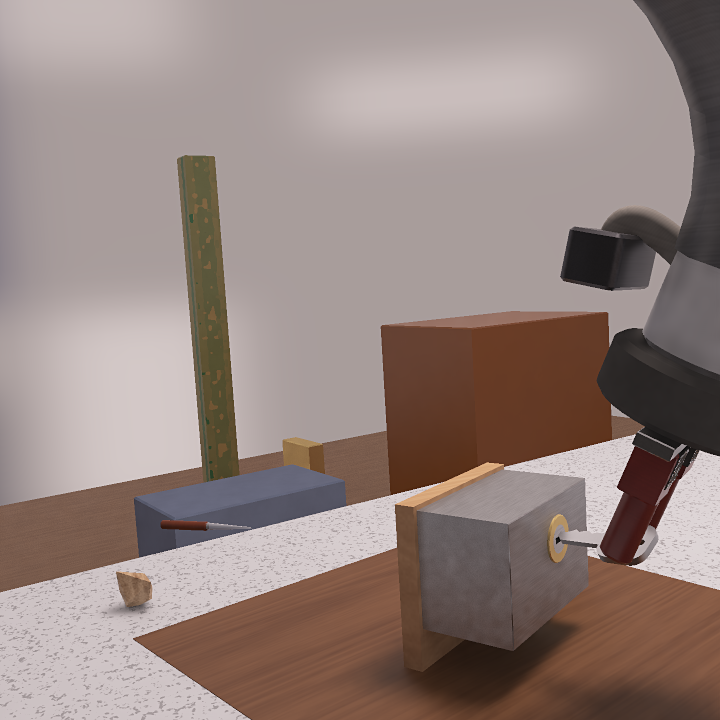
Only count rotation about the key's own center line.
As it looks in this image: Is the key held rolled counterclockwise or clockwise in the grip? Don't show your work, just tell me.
Counterclockwise
